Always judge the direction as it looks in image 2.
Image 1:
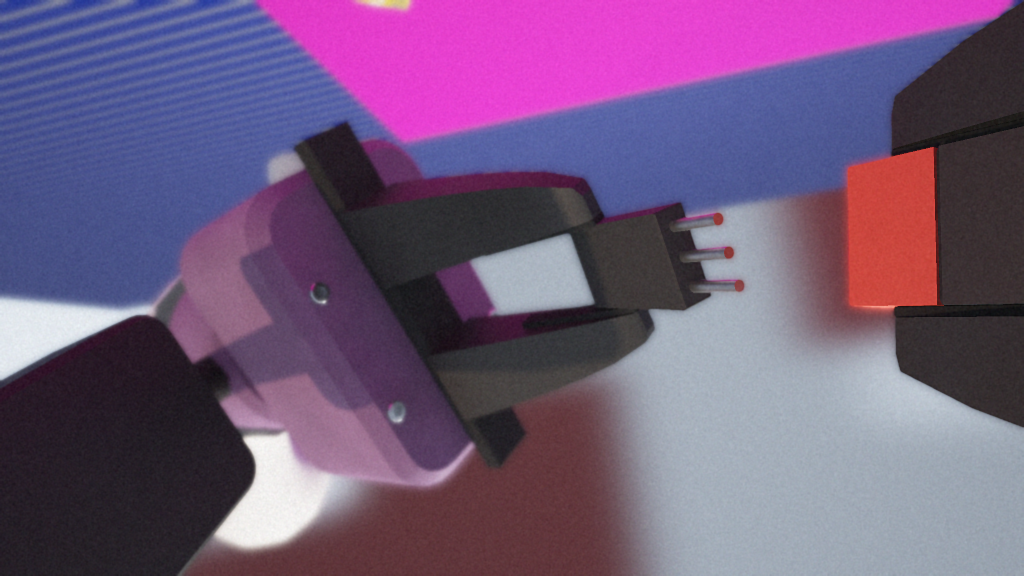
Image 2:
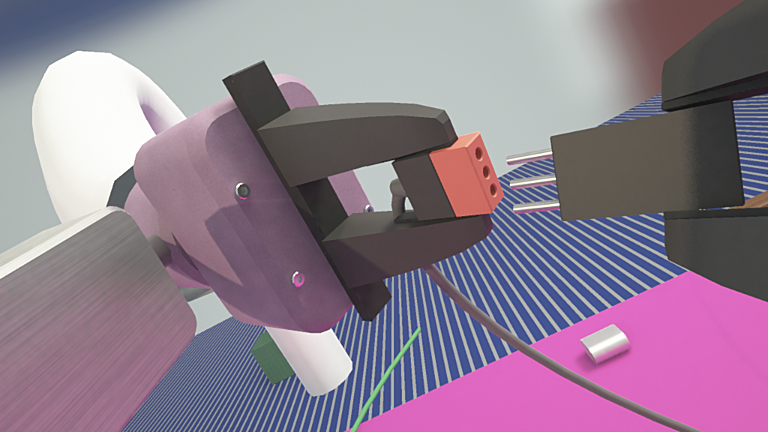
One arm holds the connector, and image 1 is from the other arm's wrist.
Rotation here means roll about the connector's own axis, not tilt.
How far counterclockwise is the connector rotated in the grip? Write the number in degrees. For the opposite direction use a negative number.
10
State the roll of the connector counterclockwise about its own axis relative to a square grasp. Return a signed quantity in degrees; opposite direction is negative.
10
